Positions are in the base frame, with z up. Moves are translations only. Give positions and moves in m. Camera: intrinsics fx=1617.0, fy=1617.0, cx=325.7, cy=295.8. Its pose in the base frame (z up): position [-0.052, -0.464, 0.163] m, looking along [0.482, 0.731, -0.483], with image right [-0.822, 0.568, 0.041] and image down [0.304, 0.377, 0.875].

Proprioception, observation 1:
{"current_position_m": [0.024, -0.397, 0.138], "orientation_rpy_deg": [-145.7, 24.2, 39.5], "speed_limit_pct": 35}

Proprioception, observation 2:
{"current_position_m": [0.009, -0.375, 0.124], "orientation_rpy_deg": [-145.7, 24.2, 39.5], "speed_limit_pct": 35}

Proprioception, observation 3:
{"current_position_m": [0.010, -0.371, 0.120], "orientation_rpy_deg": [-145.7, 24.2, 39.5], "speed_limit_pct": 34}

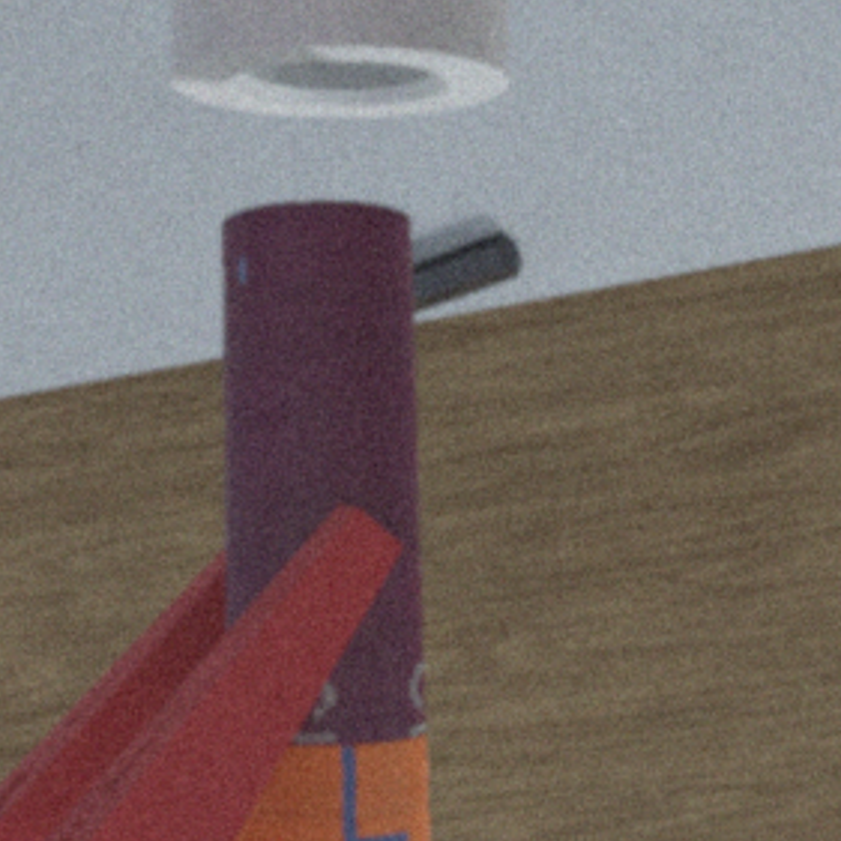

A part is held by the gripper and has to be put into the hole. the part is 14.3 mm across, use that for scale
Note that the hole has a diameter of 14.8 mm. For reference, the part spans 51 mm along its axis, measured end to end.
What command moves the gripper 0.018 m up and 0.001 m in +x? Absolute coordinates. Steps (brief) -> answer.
Now at [0.010, -0.371, 0.120]
Move by [0.001, 0.000, 0.018]
x: 0.010 + 0.001 = 0.011
y: -0.371 + 0.000 = -0.371
z: 0.120 + 0.018 = 0.138
Answer: [0.011, -0.371, 0.138]
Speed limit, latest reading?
34%
